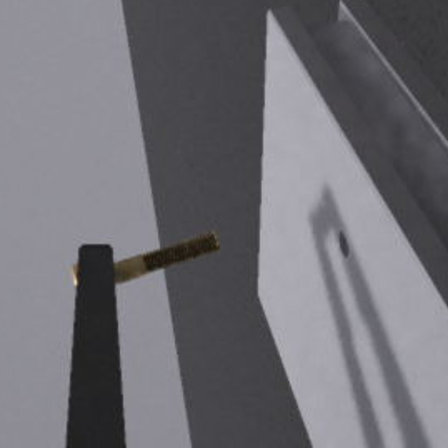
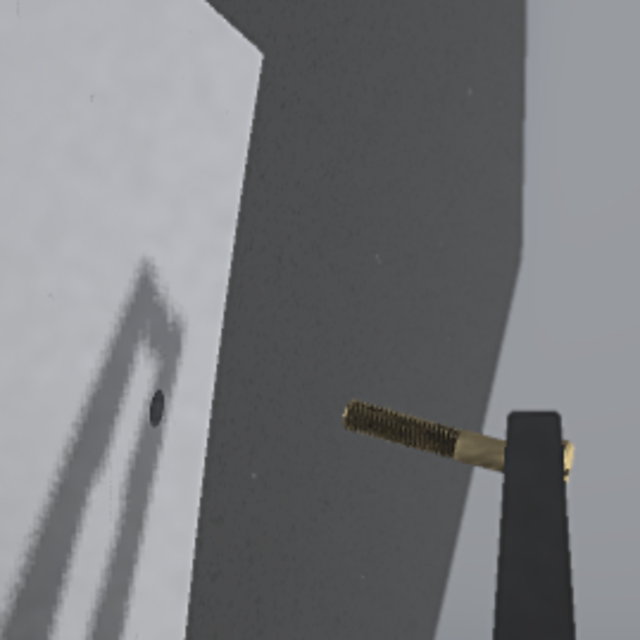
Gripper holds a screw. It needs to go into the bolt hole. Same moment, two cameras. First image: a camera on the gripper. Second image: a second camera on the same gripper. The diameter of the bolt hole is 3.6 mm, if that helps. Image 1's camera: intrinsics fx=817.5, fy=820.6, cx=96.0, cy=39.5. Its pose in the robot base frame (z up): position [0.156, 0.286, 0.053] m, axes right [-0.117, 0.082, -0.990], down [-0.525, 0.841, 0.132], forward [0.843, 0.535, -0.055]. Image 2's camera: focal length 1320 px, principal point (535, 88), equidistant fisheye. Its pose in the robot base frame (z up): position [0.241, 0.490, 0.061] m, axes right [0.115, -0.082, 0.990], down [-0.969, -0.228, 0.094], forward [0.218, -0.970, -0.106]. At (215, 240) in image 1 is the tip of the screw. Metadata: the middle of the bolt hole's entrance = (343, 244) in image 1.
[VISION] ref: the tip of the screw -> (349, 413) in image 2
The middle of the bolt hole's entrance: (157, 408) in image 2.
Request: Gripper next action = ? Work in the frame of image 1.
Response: Tilt the screw's tail end 9° up in the image, pivoting on its tip. Move the screw 3 mm down in the image. Then guide it straight in.
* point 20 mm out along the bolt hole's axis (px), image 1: (203, 265)
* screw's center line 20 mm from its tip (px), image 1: (78, 285)
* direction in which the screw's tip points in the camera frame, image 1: [0.95, -0.28, 0.11]
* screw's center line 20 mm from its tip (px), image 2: (560, 471)
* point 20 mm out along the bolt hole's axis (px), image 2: (366, 441)
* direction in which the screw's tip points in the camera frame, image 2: [-0.95, -0.20, 0.22]
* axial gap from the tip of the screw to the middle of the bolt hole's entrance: 18 mm
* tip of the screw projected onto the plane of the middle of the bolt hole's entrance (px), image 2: (167, 385)
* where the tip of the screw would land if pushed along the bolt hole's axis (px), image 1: (338, 222)
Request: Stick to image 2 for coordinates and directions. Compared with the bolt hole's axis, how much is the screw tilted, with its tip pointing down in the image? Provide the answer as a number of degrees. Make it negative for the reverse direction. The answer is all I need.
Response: -8
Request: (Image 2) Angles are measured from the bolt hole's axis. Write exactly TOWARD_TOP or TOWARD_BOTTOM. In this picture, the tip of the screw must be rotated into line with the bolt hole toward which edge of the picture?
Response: TOWARD_BOTTOM
